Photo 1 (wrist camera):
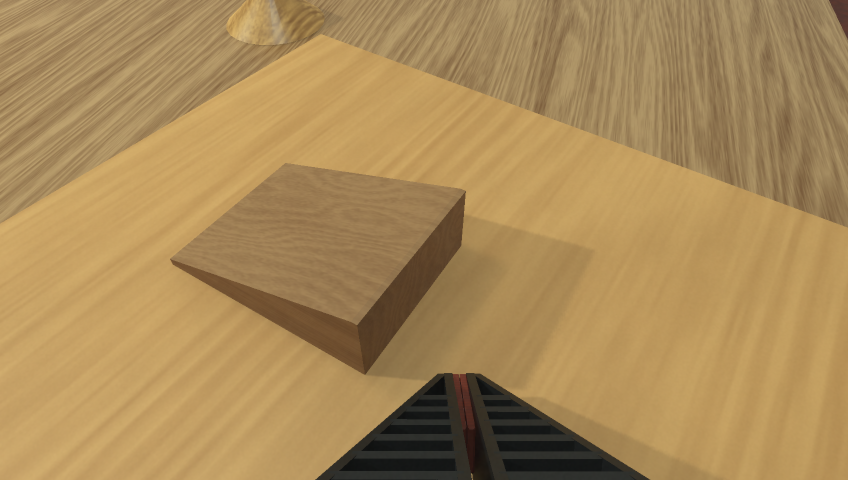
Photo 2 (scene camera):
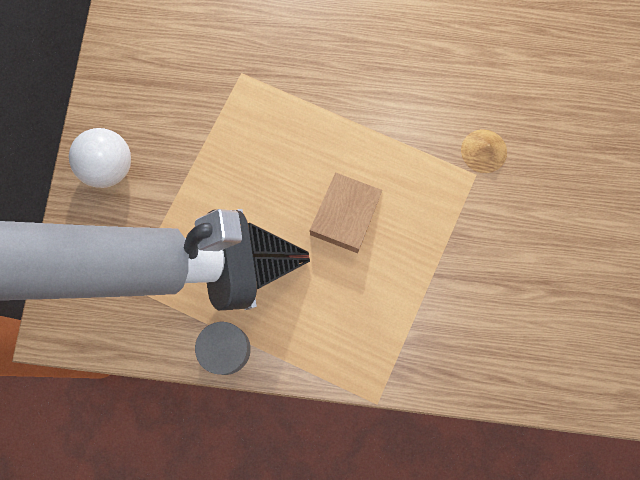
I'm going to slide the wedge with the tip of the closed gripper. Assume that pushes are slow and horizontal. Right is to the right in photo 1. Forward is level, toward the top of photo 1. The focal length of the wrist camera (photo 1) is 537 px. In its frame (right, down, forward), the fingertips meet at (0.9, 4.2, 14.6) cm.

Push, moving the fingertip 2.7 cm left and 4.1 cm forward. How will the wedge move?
It slides along with almost no turn.

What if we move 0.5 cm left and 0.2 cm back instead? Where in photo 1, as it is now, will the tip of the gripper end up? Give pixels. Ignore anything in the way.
(439, 401)

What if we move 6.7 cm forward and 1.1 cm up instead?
(451, 196)

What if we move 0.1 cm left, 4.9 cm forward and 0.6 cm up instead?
(451, 244)

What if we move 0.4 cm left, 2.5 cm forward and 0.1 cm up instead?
(441, 313)
